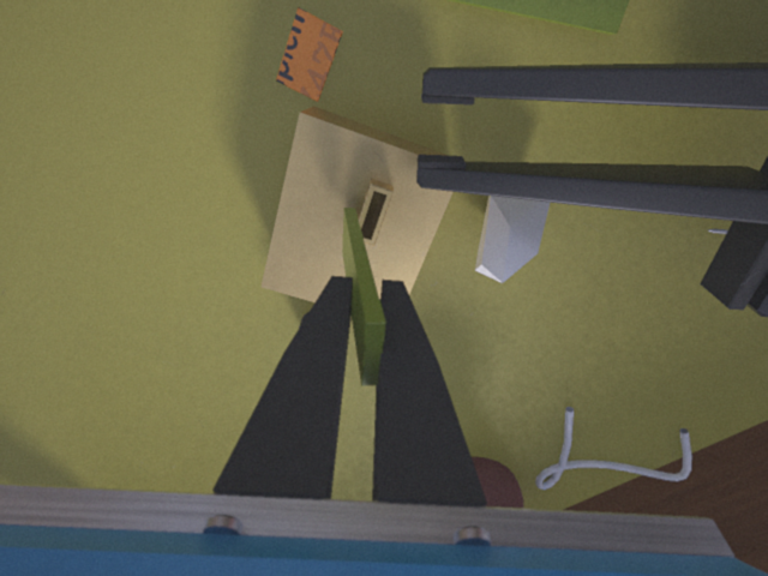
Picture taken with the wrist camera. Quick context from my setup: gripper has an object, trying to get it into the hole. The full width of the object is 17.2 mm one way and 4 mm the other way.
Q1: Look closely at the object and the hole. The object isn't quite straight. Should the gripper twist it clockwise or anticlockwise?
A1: clockwise
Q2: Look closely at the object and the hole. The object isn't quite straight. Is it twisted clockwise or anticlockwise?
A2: anticlockwise
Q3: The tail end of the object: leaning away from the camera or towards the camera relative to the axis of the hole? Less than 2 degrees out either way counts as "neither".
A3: neither
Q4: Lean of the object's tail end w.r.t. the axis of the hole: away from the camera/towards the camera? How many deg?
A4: 1 degree away
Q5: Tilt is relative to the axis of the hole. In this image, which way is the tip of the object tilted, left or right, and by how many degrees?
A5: Left, 9 degrees
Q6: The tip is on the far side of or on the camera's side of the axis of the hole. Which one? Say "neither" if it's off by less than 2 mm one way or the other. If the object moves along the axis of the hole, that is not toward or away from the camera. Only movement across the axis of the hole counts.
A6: Far side
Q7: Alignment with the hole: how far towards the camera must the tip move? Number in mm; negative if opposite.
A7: 5.9
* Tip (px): [348, 230]
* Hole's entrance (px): [372, 216]
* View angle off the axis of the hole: 18 degrees
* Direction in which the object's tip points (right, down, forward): [-0.15, -0.50, 0.85]
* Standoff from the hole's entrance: 2.4 mm
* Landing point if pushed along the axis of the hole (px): [348, 228]
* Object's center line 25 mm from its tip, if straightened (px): [342, 258]
